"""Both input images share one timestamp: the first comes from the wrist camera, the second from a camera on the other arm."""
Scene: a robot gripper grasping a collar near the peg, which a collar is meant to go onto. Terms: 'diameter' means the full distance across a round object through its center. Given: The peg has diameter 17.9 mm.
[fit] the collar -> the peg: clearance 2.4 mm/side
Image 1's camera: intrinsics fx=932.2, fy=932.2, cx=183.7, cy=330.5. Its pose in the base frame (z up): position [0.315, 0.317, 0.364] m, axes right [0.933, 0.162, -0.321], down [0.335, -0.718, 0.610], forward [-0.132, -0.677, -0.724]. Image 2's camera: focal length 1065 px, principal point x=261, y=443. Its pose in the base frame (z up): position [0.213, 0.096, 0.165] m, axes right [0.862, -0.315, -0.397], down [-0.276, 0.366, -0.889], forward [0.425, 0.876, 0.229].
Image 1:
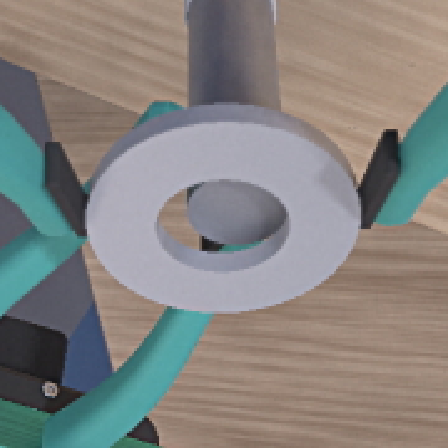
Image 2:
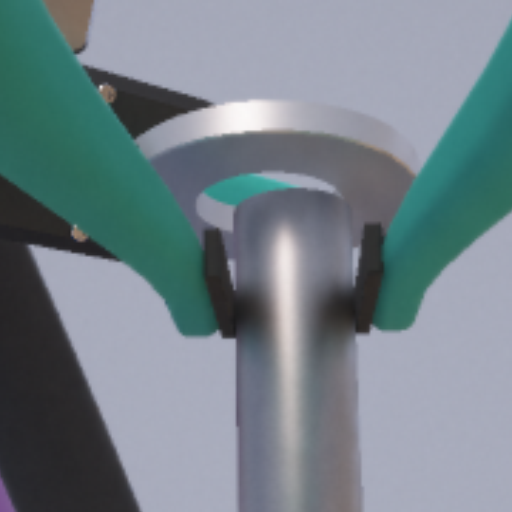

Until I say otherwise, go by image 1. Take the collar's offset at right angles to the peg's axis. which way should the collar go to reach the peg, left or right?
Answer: right
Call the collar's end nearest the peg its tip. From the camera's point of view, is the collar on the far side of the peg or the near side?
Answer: The near side
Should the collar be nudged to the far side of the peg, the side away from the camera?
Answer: Yes
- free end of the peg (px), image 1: x=238, y=210
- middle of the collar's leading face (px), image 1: x=222, y=208
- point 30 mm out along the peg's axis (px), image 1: x=243, y=351
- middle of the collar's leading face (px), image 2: x=269, y=206
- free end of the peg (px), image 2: x=292, y=213
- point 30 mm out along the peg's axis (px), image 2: x=287, y=36
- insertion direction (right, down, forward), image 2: [0.02, 0.98, -0.21]
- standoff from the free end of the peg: 0.002 m
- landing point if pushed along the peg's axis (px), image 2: x=269, y=215
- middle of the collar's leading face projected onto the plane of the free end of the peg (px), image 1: x=222, y=202
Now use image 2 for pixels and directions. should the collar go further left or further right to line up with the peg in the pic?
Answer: further right
